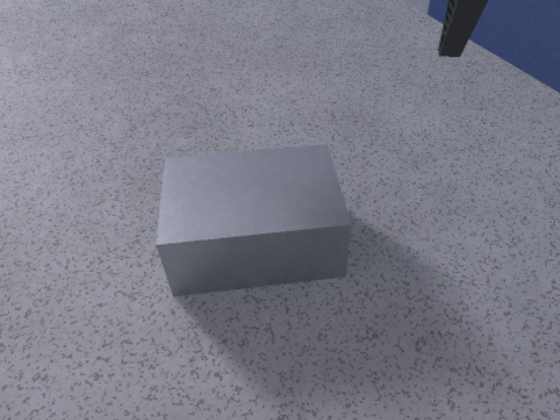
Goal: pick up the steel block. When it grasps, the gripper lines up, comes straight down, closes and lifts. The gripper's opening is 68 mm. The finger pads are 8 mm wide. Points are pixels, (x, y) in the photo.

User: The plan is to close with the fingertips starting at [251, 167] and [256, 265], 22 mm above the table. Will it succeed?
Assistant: Yes
